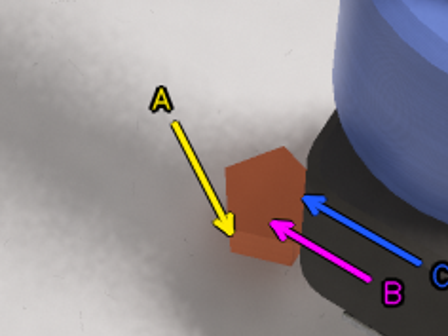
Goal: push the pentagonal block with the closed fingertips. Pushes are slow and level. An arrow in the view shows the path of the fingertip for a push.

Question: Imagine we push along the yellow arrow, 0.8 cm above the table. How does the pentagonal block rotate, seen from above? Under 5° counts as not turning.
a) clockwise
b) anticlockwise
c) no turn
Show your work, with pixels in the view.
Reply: The push goes from [174, 124] to [230, 232].
In the view, it goes mostly down.
The center of mass is at [271, 207].
The push's line passes left of the center of mass.
Pushing down, left of the center of mass, turns it counterclockwise.
Answer: b
